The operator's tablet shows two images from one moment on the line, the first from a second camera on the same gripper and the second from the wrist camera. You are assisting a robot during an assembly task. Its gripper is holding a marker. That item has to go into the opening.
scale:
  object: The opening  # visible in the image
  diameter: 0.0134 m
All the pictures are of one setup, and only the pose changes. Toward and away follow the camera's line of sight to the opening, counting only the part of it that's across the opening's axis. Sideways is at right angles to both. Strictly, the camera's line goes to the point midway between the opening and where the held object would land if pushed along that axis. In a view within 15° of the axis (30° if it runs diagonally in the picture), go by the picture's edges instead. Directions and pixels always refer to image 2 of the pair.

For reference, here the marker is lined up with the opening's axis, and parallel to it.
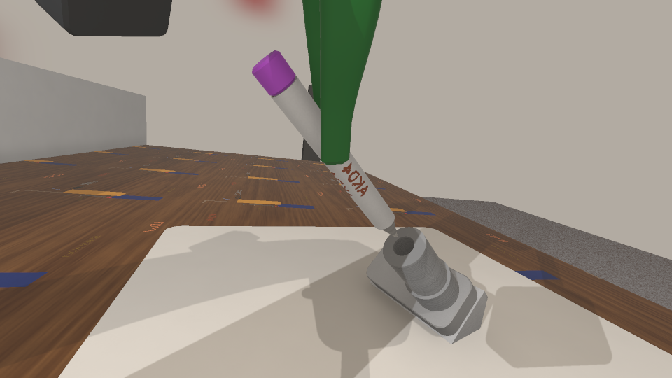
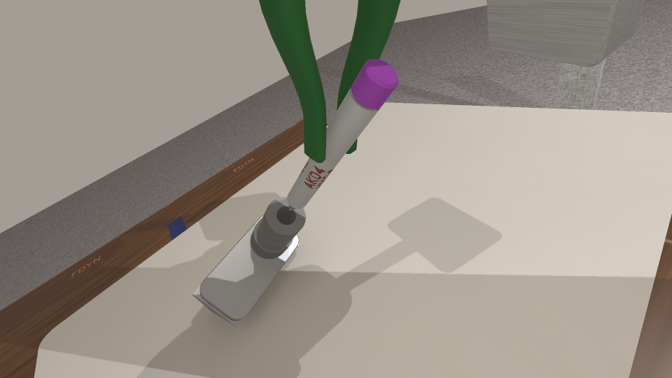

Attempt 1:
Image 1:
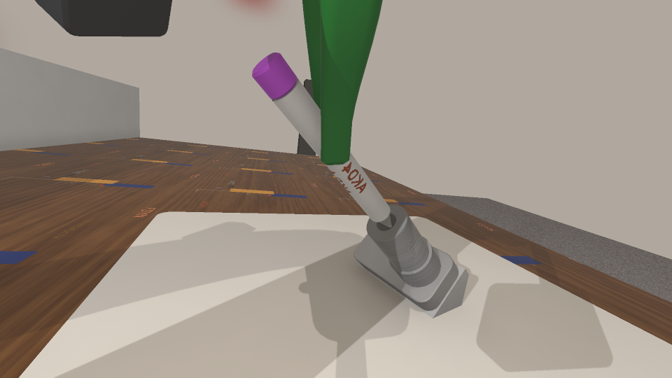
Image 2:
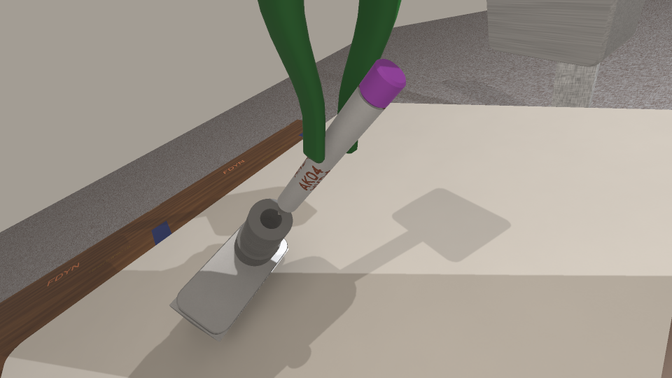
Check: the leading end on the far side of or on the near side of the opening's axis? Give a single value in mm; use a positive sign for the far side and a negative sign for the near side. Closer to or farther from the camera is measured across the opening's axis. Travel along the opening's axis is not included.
5
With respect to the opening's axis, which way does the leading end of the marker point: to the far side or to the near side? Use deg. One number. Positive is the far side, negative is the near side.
-4
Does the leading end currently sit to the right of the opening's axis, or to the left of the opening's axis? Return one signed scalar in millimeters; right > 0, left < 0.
2
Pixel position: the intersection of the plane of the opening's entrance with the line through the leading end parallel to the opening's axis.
(278, 214)

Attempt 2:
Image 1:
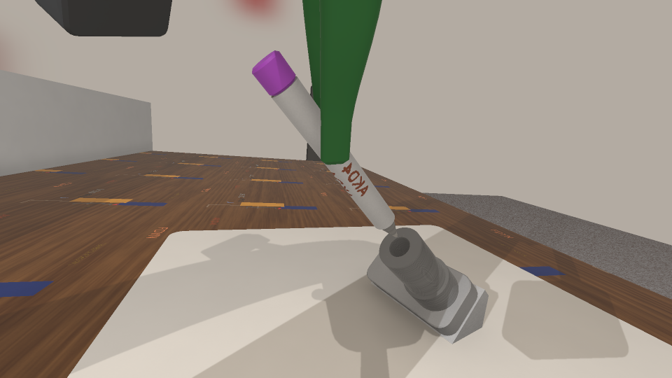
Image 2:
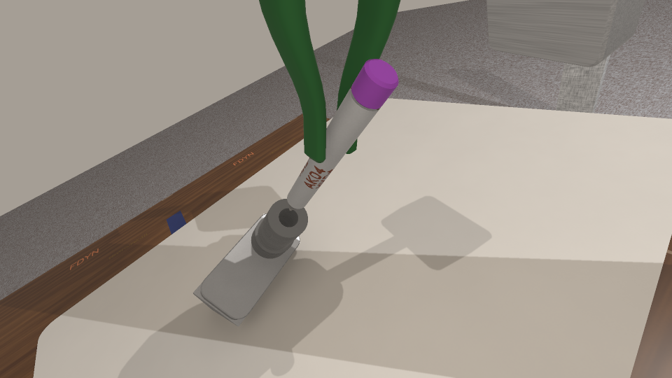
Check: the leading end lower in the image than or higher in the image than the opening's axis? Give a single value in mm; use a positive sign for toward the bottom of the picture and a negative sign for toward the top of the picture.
-2
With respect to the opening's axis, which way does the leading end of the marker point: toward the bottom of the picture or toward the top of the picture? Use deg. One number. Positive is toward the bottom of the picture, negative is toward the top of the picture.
2
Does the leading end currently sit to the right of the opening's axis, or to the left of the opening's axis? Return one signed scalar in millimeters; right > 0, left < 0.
-1
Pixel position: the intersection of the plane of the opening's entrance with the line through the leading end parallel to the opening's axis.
(286, 214)

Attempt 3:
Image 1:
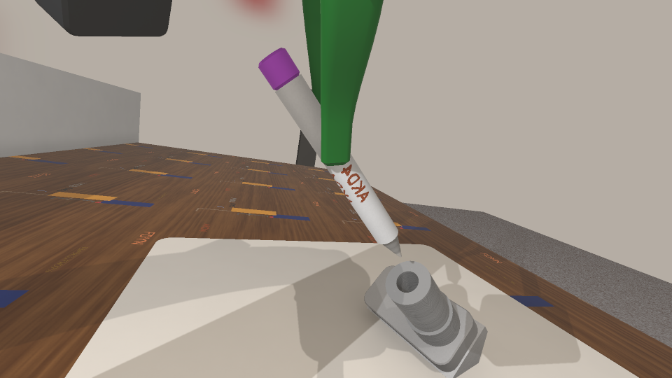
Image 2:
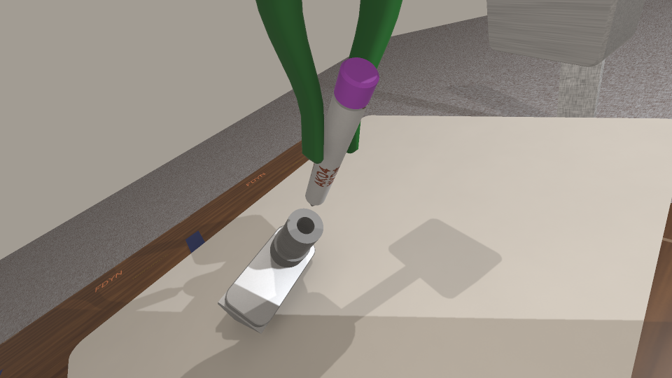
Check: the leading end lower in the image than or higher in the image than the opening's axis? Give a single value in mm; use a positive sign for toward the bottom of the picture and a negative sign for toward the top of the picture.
-4
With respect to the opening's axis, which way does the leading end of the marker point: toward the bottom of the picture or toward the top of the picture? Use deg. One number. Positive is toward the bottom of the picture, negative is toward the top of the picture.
-6
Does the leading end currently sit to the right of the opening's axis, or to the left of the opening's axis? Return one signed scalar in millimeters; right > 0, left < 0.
-3
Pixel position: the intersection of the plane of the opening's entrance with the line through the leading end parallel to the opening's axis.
(302, 219)

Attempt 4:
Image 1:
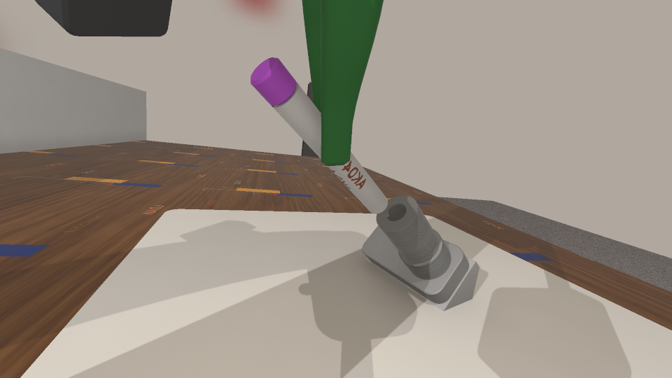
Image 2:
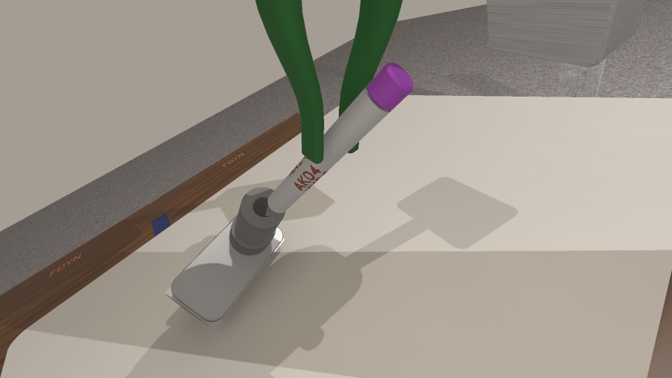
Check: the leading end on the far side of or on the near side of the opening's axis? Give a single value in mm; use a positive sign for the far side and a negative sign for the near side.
-4
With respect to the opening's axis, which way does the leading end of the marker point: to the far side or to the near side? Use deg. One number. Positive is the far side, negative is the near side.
-8
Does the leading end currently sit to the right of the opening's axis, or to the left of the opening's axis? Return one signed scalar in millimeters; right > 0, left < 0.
4
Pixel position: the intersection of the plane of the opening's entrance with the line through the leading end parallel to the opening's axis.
(266, 215)
